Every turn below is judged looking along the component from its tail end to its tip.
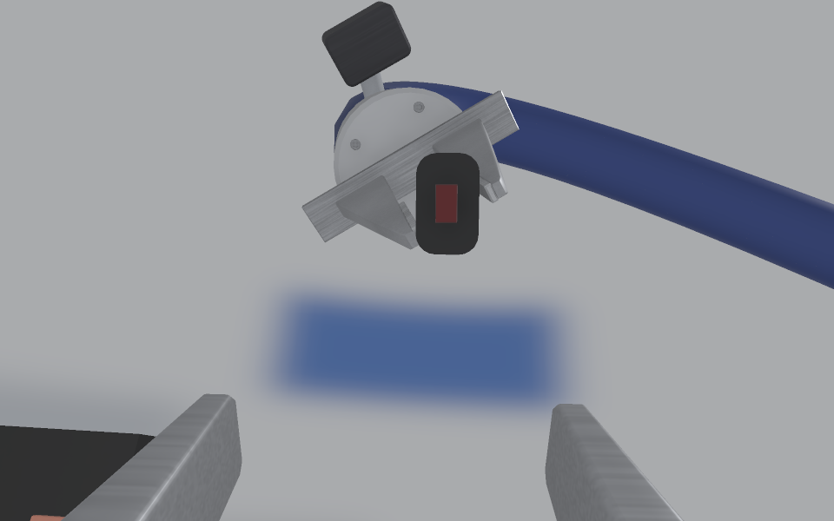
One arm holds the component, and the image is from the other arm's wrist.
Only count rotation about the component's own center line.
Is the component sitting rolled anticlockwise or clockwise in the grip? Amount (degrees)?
31 deg anticlockwise
